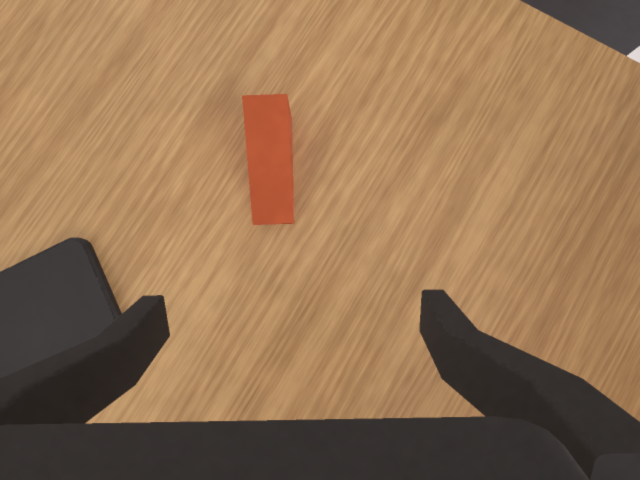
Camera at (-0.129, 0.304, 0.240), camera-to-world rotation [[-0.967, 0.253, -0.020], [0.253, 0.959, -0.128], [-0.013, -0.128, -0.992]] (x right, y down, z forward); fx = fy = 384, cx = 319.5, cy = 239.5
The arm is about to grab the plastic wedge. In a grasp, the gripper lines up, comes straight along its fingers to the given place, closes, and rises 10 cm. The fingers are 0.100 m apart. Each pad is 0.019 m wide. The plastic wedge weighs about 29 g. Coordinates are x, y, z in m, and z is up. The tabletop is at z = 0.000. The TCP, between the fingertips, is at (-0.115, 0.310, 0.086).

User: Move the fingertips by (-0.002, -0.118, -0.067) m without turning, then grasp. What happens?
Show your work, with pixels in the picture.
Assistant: Open fingertips: (175, 116) and (339, 112)
Their height above the table: 0.019 m
Way in: clear.
The fingers overlap it by 0.010 m from their tips.
Width at the pads: 0.026 m
Once gripped, the pads press on it head-on.
Weight: about 29 g
Center of mass: (270, 150)
The pads can hold that.
Answer: It's held firmly, and lifts cleanly.
